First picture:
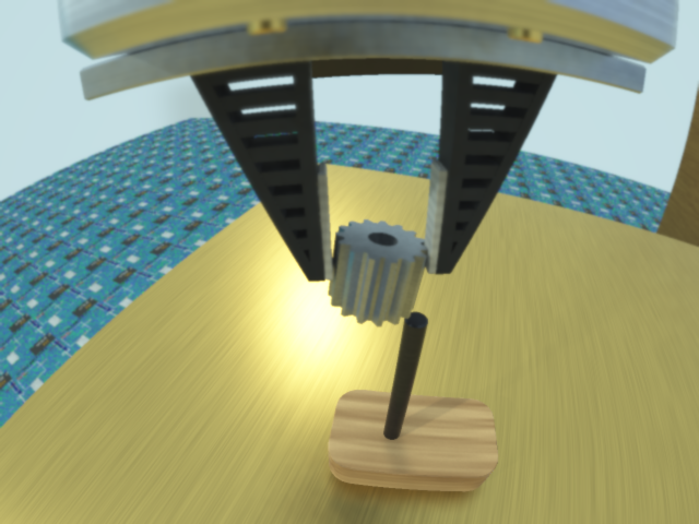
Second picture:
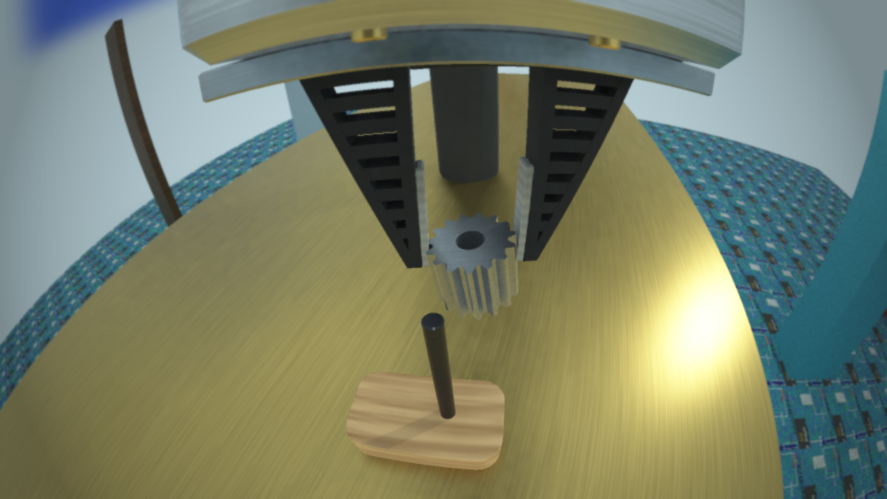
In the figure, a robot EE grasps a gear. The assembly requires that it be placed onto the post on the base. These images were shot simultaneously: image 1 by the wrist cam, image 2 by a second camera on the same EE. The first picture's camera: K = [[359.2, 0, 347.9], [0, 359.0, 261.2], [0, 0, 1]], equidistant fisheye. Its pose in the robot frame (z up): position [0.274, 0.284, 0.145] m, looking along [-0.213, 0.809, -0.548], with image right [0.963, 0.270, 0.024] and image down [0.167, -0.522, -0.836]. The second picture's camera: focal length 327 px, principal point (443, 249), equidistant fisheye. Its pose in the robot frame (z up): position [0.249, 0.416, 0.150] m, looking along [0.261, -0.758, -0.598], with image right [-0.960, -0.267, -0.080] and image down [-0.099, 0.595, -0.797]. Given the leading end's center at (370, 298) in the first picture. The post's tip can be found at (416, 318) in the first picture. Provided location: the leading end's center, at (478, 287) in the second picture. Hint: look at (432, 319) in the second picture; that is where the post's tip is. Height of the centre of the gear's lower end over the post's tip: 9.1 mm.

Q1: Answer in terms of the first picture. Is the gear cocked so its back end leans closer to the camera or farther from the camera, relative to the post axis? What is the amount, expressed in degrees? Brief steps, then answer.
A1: If it were straight, the gear would be seen about 51° from end-on
It's seen about 56° from end-on
Its back end leans 56 - 51 = 5° farther from the camera, so its leading end points closer to the camera
Answer: Farther, 5°
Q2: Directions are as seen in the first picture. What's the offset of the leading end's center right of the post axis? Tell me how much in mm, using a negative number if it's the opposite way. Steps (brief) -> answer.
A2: Leading end at (370, 298), post at (416, 318)
Gap along the axis ≈ 9.1 mm
Pushed straight on, it lands at (368, 325)
Its miss has a component of 46.6 px left
Scale that way ≈ 3.7 px/mm
Offset = 46.6 / 3.7 = 12.6 mm
Answer: -12.6
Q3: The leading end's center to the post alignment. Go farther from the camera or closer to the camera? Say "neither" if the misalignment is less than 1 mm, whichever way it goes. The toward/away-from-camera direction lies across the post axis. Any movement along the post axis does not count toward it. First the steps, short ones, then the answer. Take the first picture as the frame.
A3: The first picture: leading end at (370, 298), post at (416, 318)
The second picture: leading end at (478, 287), post at (432, 319)
Let g be the gap along the axis, d the offset away from the first picture's camera, and s the offset to the right in the first picture
s ≈ -12.6 mm
In the first picture it looks 2.7 mm out along the axis: 0.75 g + 0.66 d + 0.06 s = 2.7
In the second picture it looks 6.7 mm out along the axis: 0.66 g - 0.71 d + 0.24 s = 6.7
Solving: g = 9.2 mm, d = -5.2 mm
Answer: Farther
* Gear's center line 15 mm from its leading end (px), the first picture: (381, 245)
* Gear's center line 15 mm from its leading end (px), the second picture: (471, 245)
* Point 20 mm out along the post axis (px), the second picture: (424, 266)
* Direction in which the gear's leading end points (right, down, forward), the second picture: [0.19, 0.74, 0.64]
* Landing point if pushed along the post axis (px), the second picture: (478, 309)
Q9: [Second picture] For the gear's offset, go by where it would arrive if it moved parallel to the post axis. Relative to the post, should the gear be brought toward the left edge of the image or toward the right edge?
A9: It should be brought toward the left edge.
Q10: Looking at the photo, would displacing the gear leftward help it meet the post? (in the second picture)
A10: Yes
